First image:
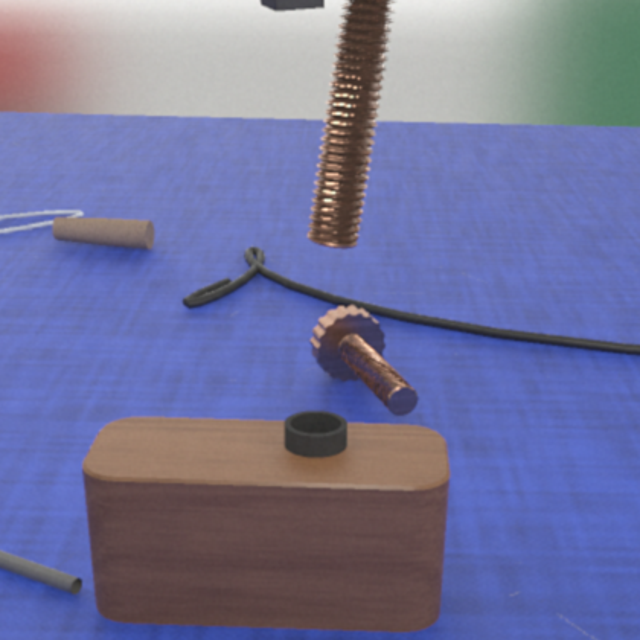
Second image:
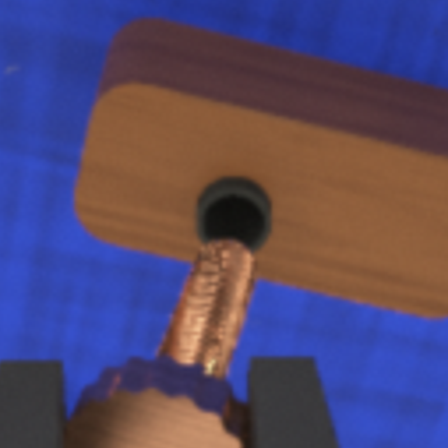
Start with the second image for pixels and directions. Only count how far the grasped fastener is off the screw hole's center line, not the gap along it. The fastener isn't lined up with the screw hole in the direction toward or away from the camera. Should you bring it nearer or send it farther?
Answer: Farther
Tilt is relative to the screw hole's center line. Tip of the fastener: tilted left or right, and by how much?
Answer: Right by 8°
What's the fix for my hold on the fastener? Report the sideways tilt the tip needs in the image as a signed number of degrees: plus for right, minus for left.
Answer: -8°
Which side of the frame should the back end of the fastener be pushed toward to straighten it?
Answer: Right
